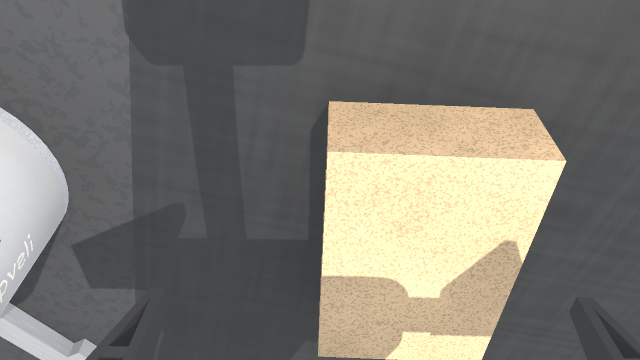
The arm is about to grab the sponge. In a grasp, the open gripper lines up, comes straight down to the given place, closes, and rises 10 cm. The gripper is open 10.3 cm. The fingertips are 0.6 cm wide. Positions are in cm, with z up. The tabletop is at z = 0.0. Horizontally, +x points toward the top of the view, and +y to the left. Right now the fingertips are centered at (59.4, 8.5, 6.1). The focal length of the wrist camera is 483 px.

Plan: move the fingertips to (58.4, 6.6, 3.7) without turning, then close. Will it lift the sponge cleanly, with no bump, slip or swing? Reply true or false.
false
